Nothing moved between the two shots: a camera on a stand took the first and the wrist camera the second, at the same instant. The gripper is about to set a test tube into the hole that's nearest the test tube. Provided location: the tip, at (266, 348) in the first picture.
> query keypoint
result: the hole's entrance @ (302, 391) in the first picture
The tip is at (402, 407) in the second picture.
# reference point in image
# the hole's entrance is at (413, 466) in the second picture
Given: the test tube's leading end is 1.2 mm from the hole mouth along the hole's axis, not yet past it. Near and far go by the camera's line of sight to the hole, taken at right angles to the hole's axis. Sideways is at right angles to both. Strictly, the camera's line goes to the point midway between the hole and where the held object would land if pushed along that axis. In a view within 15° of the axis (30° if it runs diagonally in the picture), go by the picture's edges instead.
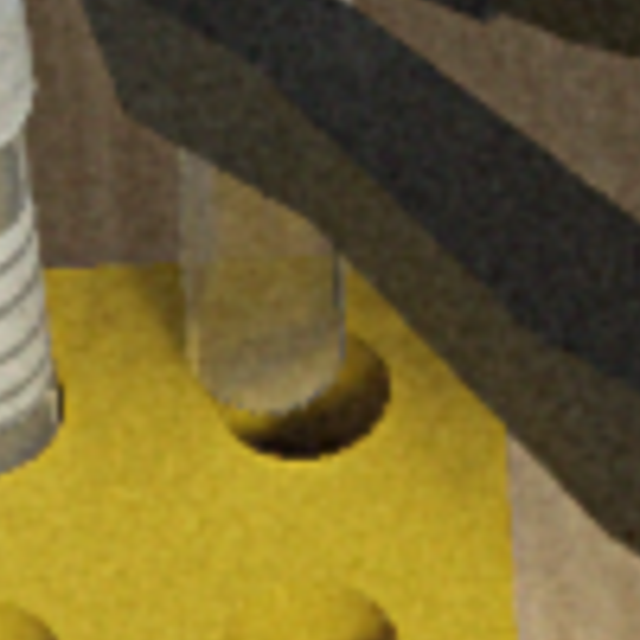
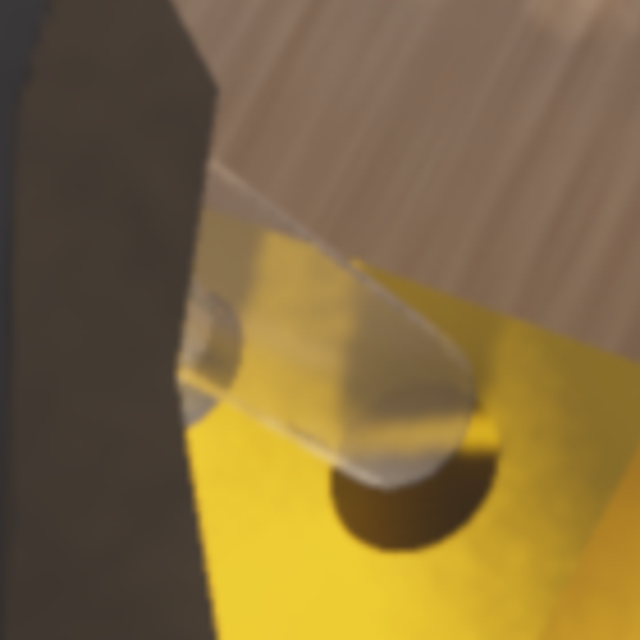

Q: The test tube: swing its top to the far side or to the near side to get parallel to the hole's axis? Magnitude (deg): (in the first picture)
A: far side, 9°

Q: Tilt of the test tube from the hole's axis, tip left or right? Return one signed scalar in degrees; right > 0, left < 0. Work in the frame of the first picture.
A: -2

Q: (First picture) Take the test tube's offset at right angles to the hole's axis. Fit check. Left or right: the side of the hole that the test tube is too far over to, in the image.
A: Left

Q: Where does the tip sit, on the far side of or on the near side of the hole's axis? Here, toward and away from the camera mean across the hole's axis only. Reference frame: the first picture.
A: far side
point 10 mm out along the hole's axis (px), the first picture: (296, 320)
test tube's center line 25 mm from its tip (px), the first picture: (265, 204)
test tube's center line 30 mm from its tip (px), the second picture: (228, 292)
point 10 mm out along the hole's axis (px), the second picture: (364, 414)
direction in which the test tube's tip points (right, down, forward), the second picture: [0.43, 0.38, 0.82]
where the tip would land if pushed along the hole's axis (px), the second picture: (407, 413)
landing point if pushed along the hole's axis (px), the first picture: (267, 356)
